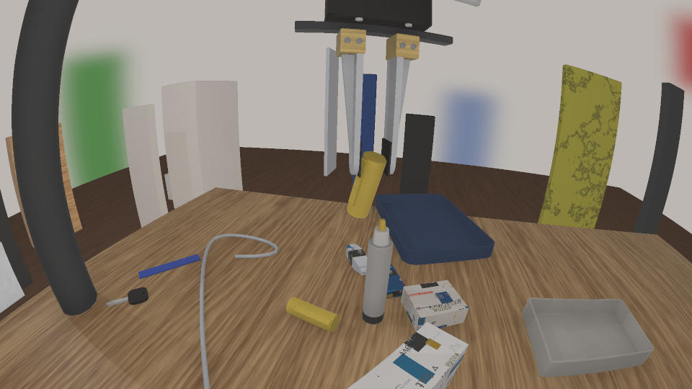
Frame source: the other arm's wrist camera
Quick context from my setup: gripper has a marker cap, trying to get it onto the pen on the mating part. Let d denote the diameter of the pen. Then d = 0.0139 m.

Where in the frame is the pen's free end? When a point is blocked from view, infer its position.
(382, 219)

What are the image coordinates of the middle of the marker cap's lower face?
(357, 211)

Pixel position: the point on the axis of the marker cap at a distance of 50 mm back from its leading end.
(374, 159)

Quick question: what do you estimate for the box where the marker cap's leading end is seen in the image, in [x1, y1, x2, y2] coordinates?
[346, 204, 367, 218]

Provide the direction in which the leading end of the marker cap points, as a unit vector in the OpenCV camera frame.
[-0.24, 0.81, 0.53]

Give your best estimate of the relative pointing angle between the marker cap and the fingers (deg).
17.7°

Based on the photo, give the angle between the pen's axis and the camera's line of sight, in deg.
65.4°

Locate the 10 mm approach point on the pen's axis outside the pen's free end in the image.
(383, 208)

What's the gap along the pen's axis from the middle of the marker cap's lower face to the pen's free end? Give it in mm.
5.4 mm

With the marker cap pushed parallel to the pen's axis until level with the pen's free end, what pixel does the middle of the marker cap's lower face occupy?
(357, 217)

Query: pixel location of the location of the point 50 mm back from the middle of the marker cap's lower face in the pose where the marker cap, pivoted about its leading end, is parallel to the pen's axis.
(360, 152)

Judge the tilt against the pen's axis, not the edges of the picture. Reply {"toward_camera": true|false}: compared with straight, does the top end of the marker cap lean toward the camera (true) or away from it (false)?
{"toward_camera": true}

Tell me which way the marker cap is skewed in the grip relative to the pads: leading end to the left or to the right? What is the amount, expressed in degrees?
left, 10.0°

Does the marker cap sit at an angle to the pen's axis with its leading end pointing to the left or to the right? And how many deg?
left, 13.4°

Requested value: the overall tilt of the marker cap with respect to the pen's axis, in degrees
17.8°
